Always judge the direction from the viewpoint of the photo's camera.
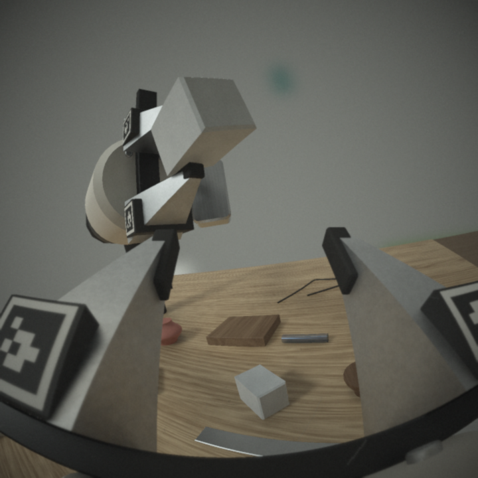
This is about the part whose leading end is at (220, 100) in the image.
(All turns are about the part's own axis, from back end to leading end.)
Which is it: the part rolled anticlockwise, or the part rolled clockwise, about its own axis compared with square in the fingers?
anticlockwise
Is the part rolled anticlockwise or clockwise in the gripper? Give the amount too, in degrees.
15 degrees anticlockwise
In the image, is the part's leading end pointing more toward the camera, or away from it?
toward
